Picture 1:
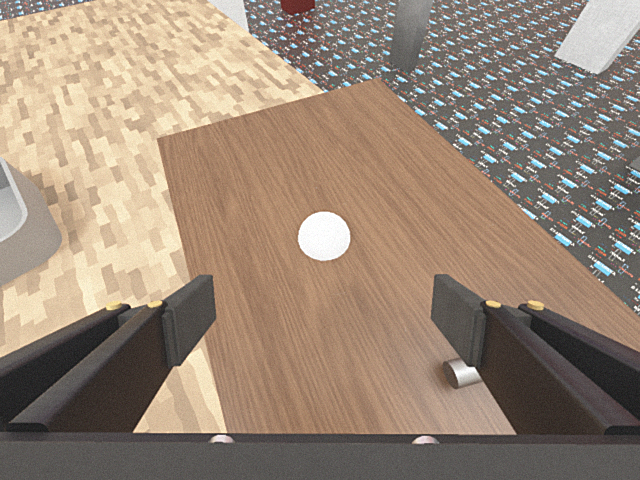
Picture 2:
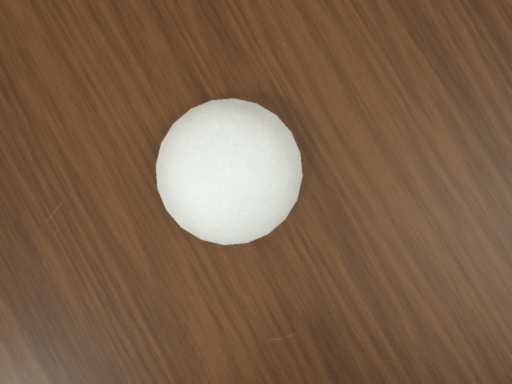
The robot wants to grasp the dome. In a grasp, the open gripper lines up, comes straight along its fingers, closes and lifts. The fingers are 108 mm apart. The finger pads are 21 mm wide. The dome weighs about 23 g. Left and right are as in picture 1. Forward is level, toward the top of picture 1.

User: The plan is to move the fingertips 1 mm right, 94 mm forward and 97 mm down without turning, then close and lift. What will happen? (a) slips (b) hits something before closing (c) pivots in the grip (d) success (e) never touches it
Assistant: a

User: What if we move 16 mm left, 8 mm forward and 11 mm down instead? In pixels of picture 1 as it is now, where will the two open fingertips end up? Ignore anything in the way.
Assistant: (194, 290) and (392, 290)

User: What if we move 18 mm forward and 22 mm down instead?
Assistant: (232, 282) and (413, 282)
